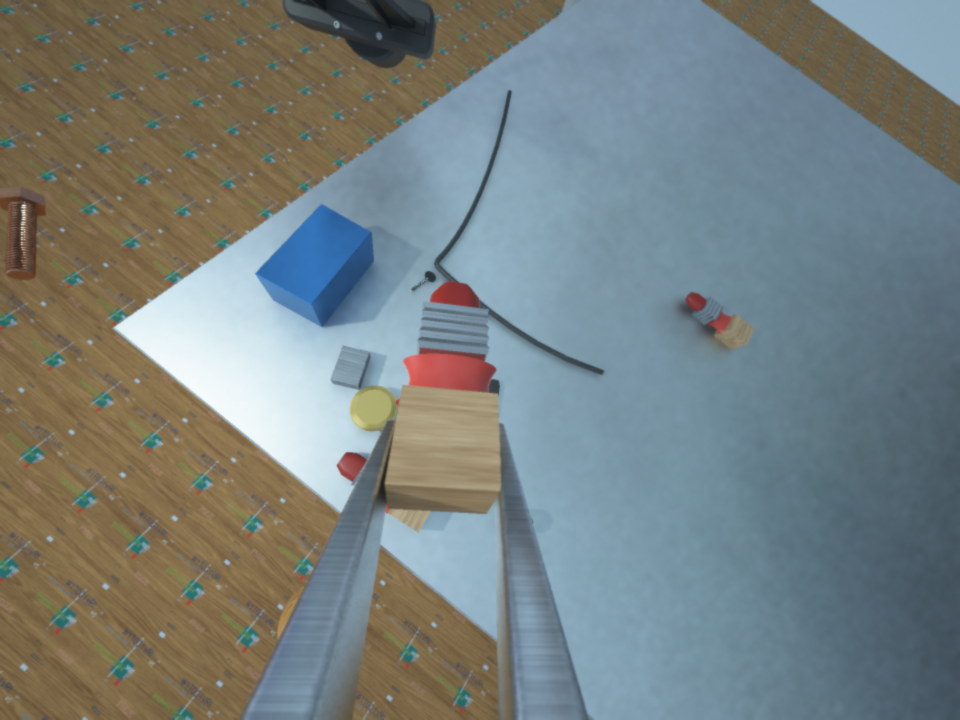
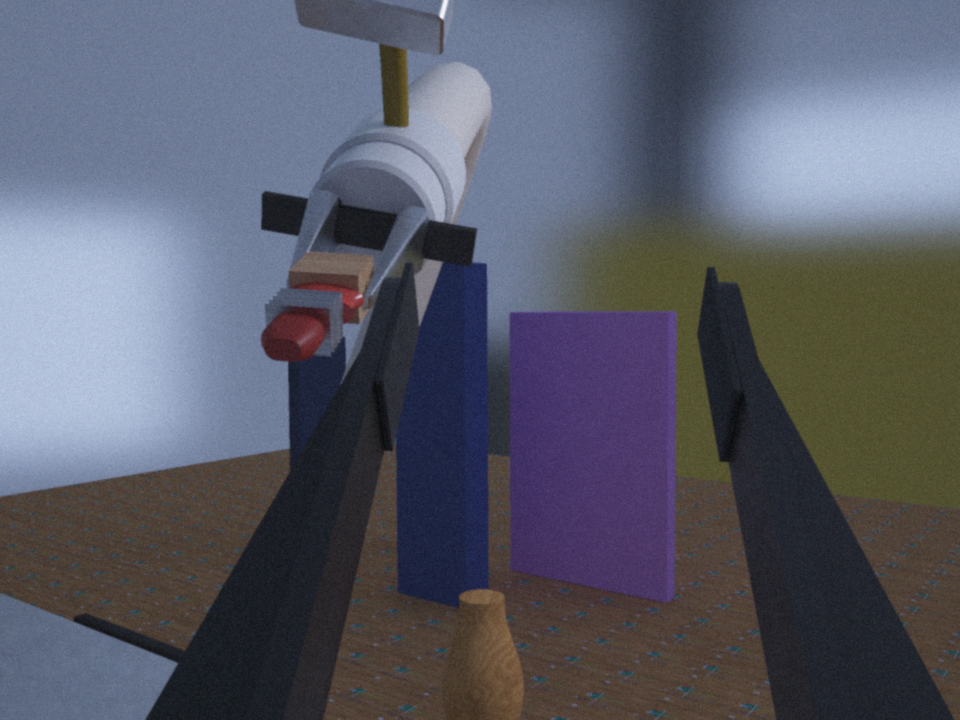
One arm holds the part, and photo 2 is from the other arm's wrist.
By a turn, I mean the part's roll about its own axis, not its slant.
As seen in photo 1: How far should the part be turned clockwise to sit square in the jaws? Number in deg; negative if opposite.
-7
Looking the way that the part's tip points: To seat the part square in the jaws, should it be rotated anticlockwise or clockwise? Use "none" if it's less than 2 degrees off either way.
Anticlockwise
